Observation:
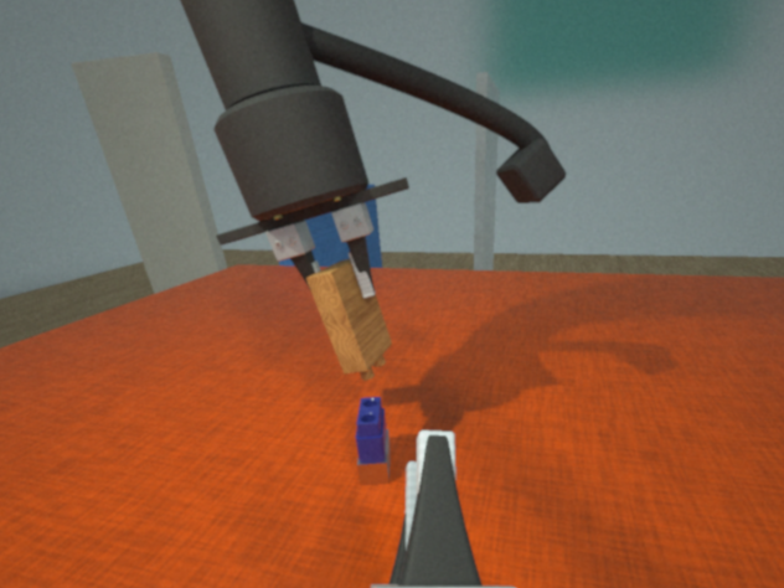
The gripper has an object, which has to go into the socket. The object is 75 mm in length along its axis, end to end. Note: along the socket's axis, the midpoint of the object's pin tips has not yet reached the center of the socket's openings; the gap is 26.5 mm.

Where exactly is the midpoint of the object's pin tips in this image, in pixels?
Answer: (374, 371)
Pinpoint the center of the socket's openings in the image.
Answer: (369, 409)
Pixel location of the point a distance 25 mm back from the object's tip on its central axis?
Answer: (362, 338)
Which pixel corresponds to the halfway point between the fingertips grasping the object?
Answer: (348, 301)
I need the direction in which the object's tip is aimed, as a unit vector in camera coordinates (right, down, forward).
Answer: [0.26, 0.88, 0.41]
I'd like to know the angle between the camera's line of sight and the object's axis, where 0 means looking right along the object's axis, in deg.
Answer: 69
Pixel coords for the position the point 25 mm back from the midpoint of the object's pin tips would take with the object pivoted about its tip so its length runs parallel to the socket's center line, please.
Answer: (370, 338)
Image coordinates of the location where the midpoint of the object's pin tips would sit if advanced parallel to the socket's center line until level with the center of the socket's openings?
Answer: (377, 403)
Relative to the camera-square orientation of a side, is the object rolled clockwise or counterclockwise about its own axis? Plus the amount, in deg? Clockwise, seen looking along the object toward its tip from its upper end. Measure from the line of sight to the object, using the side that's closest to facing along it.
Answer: 33° clockwise
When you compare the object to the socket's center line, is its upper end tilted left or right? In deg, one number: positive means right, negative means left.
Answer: -13
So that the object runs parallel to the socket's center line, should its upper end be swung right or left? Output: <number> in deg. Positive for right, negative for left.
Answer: 13
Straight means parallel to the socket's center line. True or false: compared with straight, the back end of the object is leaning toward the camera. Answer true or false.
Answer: false
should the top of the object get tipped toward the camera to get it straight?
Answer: yes
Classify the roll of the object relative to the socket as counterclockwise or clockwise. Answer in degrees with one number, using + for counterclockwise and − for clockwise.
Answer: -21
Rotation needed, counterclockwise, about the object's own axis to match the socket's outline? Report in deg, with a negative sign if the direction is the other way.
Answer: 21
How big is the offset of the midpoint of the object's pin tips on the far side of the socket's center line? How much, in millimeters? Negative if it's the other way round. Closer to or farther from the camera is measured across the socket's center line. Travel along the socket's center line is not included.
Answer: 6.8
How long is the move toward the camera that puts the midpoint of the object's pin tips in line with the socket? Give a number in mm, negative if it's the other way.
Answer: 6.8
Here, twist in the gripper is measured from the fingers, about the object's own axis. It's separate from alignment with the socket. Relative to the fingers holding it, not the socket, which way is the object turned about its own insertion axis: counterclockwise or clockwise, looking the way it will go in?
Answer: Clockwise
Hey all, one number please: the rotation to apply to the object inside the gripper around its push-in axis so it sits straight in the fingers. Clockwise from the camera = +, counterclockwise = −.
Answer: -21°
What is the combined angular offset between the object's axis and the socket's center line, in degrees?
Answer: 14
